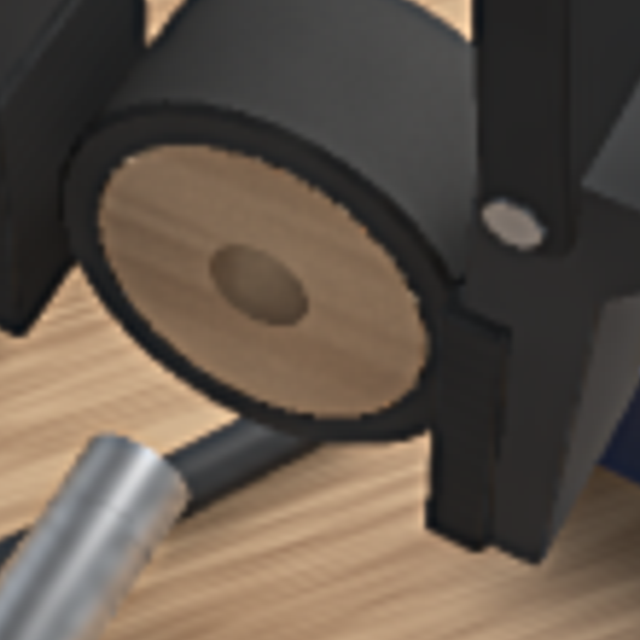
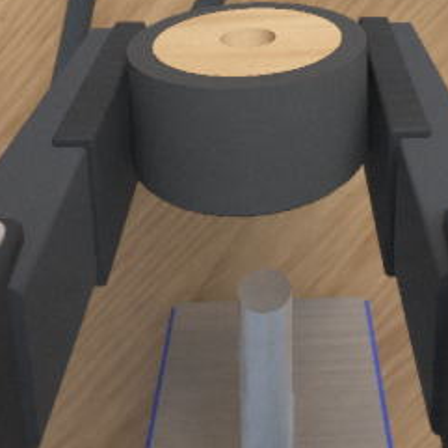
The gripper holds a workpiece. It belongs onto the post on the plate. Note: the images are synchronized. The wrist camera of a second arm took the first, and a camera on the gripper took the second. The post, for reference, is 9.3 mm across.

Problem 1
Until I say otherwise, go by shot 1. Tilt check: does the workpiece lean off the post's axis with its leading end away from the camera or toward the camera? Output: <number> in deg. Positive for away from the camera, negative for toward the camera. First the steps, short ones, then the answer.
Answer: Leading end at (258, 285)
10 mm back along its center line: (310, 208)
If it were straight, that would be at (312, 203)
The difference has a component of 5.4 px away from the camera
At about 5.99 px/mm, that's 5.4 / 5.99 = 0.9 mm
Its tail end leans asin(0.9 / 10) = 5° that way, so its leading end points toward the camera
Answer: -5
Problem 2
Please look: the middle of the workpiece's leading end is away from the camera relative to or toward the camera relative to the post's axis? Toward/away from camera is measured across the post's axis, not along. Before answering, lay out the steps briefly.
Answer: Shot 1: leading end at (258, 285), post at (137, 472)
Shot 2: leading end at (252, 146), post at (264, 290)
Let g be the gap along the axis, d the offset away from shot 1's camera, and s the offset to the right in shot 1
s ≈ -0.1 mm
In shot 1 it looks 19.0 mm out along the axis: 0.9 g - 0.44 d = 19.0
In shot 2 it looks 21.0 mm out along the axis: 0.72 g + 0.67 d + 0.19 s = 21.0
Solving: g = 23.9 mm, d = 5.7 mm
Answer: away
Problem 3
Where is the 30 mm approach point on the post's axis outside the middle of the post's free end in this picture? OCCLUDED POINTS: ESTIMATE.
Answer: (312, 206)
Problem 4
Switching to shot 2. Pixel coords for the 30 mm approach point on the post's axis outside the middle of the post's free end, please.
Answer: (261, 132)
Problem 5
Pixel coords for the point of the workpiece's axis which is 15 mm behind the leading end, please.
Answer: (249, 63)
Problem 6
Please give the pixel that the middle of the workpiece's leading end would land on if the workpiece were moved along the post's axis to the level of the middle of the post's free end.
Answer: (254, 265)
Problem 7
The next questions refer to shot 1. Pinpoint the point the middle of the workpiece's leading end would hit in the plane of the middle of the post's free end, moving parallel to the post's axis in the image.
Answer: (119, 497)
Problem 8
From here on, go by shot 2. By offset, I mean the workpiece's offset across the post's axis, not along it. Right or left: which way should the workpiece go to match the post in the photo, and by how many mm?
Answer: Right, 1.6 mm
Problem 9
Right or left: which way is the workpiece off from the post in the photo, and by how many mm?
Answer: Left, 1.6 mm
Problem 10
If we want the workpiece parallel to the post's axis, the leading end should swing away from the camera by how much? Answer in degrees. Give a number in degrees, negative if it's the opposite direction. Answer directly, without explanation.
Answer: +5
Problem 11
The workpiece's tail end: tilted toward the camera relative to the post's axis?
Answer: no
